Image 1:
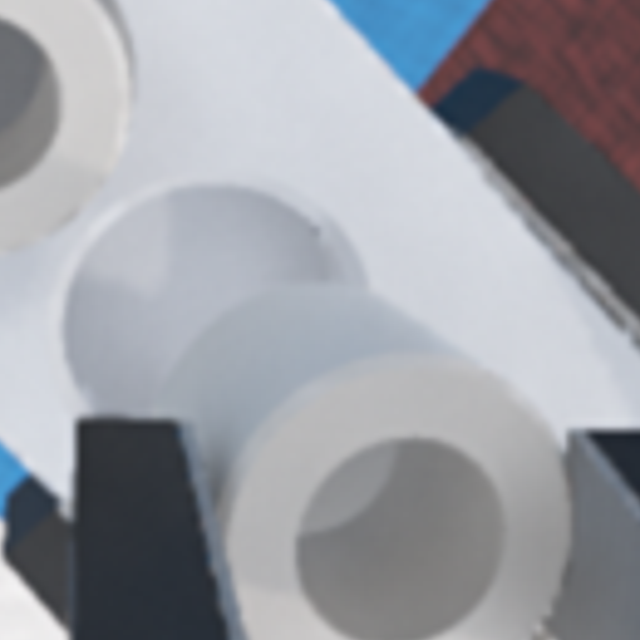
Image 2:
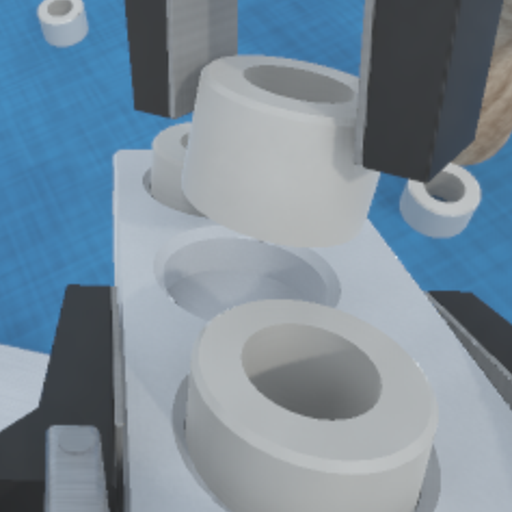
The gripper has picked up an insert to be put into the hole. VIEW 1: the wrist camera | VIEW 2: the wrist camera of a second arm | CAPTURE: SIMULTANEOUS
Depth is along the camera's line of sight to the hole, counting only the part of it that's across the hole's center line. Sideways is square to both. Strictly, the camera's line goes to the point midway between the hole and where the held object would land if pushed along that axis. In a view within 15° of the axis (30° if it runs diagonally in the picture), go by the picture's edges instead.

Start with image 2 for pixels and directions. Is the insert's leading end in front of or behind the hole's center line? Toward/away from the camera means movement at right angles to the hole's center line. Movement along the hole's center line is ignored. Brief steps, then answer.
Image 2: leading end at (270, 196), hole at (244, 271)
Image 1: leading end at (308, 443), hole at (211, 331)
Let g be the gap along the axis, d the offset away from image 2's camera, and s the offset to the right in image 2
s ≈ 3.1 mm
In image 2 it looks 13.9 mm out along the axis: 0.84 g + 0.55 d - 0.01 s = 13.9
In image 1 it looks 13.8 mm out along the axis: 0.41 g - 0.91 d + 0.01 s = 13.8
Solving: g = 20.5 mm, d = -5.9 mm
So: In front
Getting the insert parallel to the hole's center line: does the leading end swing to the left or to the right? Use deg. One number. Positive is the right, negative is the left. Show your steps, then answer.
Leading end at (270, 196)
20 mm back along its center line: (295, 92)
If it were straight, that would be at (282, 91)
The difference has a component of 13.1 px to the right
At about 6.16 px/mm, that's 13.1 / 6.16 = 2.1 mm
Its tail end leans asin(2.1 / 20) = 6° that way, so its leading end points to the left
So: 6
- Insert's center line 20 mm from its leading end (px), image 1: (393, 534)
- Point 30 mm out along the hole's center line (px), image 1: (278, 453)
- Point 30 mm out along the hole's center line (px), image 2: (259, 133)
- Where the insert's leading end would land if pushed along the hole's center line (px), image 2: (258, 291)
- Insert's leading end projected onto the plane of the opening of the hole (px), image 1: (259, 361)
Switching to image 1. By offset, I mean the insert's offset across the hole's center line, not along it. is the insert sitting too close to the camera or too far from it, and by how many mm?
too far from the camera, 6.0 mm
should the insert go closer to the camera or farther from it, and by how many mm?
closer to the camera, 6.0 mm
